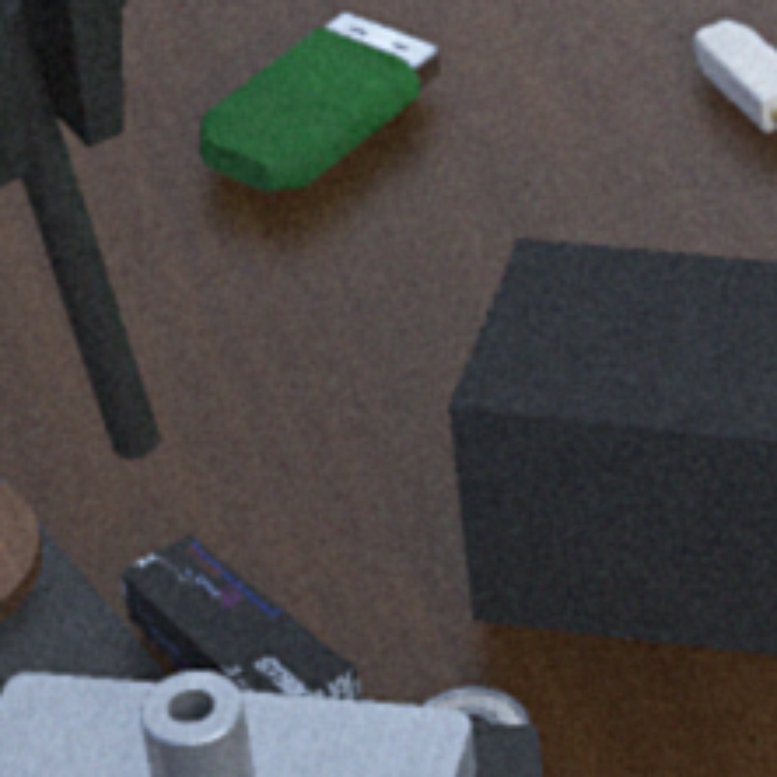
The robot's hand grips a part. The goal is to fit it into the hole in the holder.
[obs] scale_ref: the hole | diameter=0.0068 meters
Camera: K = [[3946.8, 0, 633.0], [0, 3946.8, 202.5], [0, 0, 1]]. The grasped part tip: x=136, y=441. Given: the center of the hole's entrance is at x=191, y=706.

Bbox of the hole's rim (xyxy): [166, 689, 215, 723]
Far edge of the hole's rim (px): x=188, y=689
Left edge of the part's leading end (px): x=111, y=447
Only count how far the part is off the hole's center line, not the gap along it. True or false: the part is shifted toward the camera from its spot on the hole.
False
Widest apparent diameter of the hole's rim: 49 px
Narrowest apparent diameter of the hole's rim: 34 px
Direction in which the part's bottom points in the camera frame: [0.14, 0.73, 0.67]
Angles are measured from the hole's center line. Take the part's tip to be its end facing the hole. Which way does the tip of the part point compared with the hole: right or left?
Right
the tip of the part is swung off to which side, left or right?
right
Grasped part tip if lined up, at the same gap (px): x=145, y=451
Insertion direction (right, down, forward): [0.06, 0.80, 0.60]
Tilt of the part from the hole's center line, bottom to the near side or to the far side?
Far side
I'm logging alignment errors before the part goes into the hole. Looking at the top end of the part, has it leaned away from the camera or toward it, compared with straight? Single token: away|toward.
toward
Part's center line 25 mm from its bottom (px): x=91, y=305
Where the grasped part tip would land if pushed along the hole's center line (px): x=181, y=696
